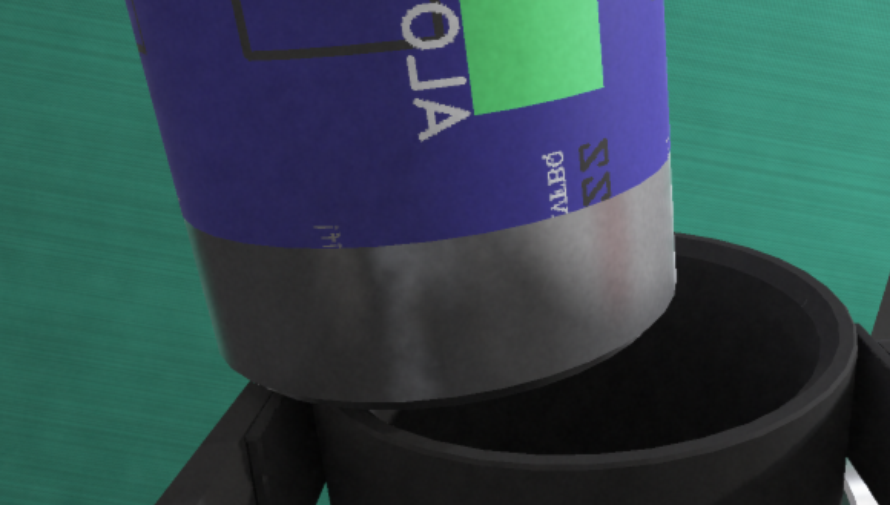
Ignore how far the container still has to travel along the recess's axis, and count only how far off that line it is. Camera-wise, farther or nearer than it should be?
Farther
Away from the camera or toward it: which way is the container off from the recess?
away
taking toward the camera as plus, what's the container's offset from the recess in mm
-1.7 mm
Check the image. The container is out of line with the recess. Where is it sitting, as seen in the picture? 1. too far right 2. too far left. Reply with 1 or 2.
2
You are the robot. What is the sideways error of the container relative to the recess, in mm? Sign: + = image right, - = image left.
-15.4 mm
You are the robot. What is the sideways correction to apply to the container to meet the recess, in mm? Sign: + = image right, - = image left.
+15.4 mm
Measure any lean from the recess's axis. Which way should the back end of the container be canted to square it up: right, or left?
It should be canted right.
